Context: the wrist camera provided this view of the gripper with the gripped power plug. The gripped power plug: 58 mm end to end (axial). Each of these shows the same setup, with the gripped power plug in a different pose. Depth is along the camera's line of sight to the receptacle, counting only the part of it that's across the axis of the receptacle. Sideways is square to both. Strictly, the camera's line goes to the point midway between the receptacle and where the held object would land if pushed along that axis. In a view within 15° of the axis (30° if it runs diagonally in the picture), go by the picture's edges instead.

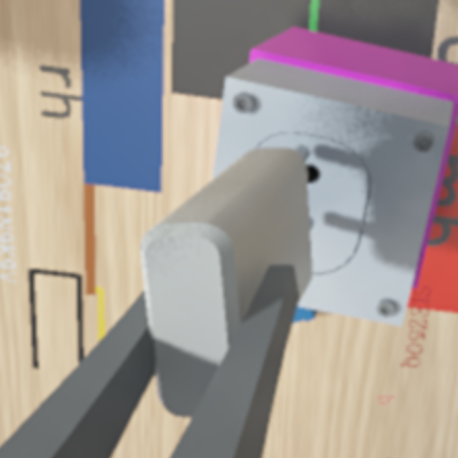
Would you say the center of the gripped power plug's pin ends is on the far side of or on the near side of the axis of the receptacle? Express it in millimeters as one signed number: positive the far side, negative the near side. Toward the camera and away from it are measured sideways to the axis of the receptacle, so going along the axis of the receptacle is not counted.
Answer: -7.1

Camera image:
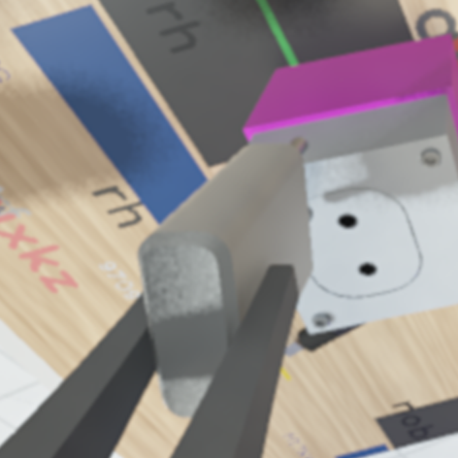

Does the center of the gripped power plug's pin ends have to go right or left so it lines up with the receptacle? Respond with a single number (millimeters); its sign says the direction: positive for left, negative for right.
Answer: -18.3

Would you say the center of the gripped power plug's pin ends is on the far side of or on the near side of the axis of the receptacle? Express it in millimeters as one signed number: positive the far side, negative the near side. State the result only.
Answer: -22.3
